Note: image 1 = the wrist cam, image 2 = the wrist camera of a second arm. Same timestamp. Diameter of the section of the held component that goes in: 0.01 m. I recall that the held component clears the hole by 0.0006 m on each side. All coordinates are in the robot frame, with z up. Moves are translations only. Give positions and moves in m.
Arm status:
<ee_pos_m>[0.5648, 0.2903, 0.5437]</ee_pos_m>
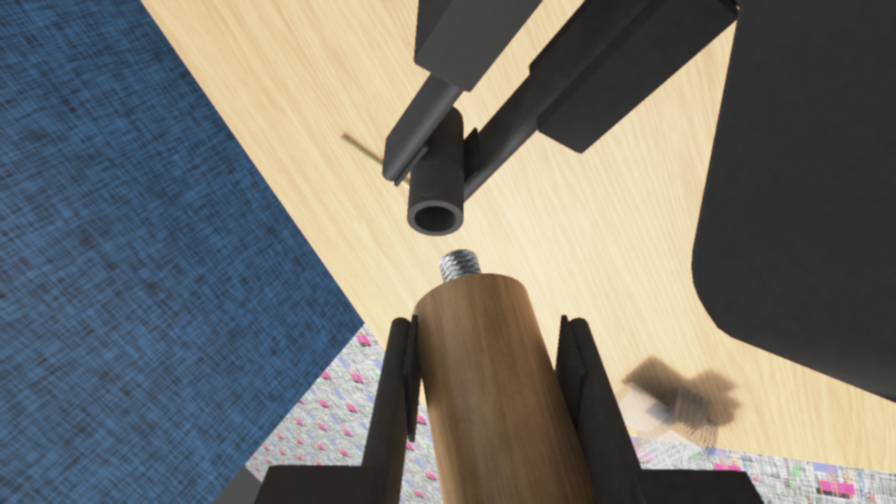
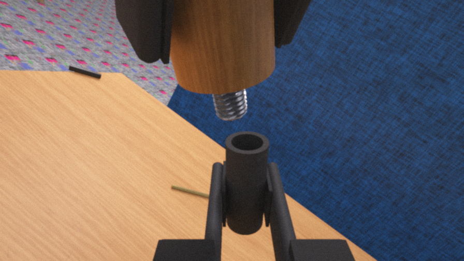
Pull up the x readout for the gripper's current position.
0.5648 m
